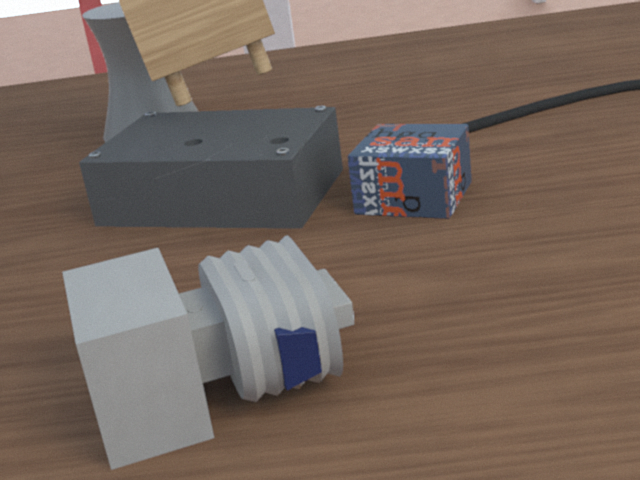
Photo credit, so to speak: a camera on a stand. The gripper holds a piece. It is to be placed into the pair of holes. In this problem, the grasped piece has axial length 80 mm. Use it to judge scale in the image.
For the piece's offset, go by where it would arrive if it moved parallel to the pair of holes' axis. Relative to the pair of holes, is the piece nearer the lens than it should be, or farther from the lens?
Farther
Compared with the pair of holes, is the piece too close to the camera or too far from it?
Too far
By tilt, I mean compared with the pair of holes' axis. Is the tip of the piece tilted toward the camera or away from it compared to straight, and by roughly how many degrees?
Toward the camera, 6°
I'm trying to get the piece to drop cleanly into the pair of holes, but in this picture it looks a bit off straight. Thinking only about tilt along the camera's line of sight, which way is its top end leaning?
Away from the camera
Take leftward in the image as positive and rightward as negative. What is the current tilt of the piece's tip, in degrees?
-11°
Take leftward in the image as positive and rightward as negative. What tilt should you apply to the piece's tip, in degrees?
11°
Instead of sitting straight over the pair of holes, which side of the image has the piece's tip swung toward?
Right
